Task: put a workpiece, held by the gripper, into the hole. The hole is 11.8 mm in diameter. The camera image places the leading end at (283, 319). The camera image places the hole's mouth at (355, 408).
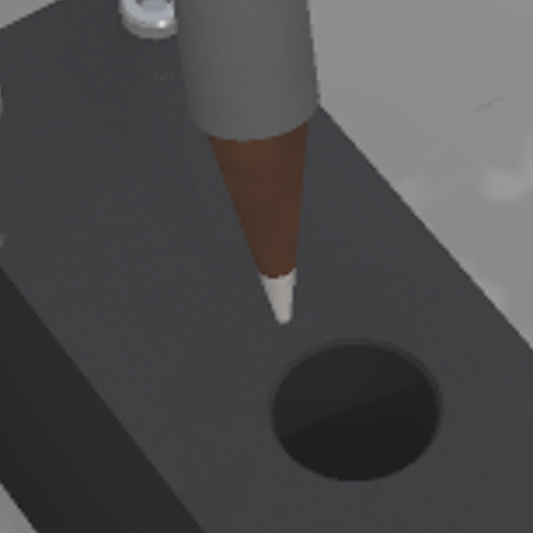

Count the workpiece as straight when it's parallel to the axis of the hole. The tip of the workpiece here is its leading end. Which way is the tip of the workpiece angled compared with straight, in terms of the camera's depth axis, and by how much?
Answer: Toward the camera, 17.5°
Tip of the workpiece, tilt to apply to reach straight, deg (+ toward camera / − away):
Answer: -17.5°
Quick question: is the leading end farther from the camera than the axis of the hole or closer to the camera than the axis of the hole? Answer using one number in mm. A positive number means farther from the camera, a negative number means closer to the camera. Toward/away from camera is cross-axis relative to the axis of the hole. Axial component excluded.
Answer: 2
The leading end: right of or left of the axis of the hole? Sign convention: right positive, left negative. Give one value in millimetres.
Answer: -5
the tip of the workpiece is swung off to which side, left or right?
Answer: right
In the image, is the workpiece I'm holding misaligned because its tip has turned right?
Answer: Yes
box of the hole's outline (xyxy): [272, 341, 438, 478]
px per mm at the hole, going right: 14.1
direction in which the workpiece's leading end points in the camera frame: [0.10, 0.80, 0.59]
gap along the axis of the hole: 8 mm
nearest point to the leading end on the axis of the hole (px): (353, 344)
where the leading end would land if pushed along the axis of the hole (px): (287, 383)
